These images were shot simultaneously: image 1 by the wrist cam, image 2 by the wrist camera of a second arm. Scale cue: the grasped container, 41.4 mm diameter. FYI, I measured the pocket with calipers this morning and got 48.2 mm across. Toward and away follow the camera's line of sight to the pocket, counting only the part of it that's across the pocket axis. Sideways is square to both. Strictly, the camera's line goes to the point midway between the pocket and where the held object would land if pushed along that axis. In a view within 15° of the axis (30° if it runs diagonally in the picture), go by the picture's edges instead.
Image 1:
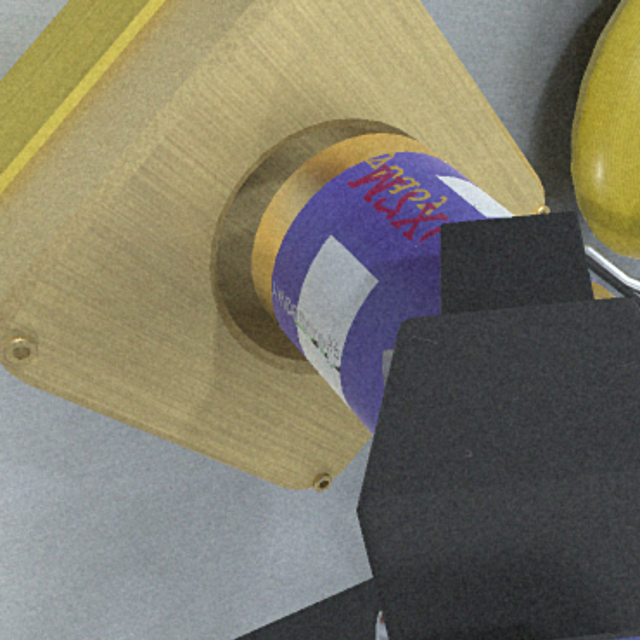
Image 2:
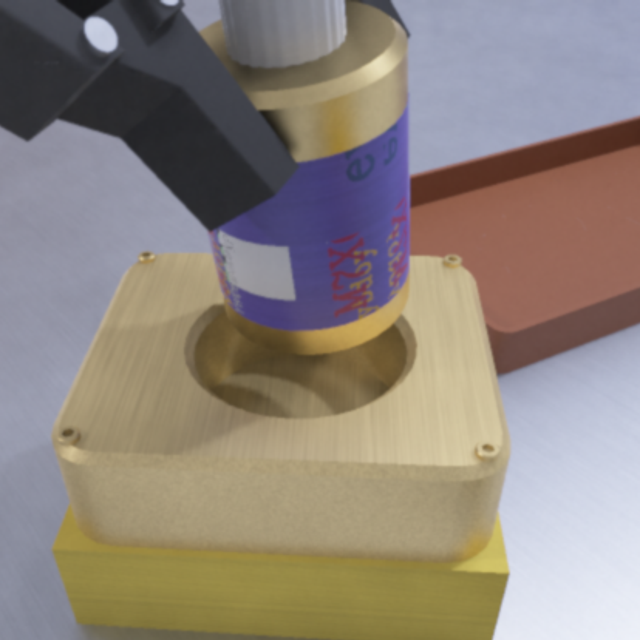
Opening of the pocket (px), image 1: [346, 257]
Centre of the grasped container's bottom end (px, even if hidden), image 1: [356, 238]
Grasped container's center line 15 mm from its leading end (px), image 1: [403, 283]
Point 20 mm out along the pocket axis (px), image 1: [403, 301]
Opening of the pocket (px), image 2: [299, 341]
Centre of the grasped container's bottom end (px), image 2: [316, 296]
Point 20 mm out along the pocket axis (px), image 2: [298, 264]
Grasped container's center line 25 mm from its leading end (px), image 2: [305, 202]
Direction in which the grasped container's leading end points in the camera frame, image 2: [0.13, 0.70, 0.70]
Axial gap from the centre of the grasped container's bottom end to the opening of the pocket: 8 mm
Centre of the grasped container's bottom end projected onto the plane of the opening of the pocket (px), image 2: [316, 324]
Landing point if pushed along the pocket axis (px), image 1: [335, 222]

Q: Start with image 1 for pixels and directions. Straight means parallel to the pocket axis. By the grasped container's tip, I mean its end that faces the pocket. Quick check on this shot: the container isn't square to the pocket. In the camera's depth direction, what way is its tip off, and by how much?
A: Toward the camera, 7°

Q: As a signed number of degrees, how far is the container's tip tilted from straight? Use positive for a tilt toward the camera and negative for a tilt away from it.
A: +7°

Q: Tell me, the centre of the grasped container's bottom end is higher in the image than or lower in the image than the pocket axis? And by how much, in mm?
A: 4 mm higher

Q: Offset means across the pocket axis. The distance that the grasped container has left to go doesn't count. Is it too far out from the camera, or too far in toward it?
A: Too far in toward the camera, 7 mm.

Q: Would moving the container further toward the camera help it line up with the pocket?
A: No

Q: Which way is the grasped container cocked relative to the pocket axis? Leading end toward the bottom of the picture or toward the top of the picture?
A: Up

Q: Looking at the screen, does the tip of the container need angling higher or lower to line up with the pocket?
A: Lower
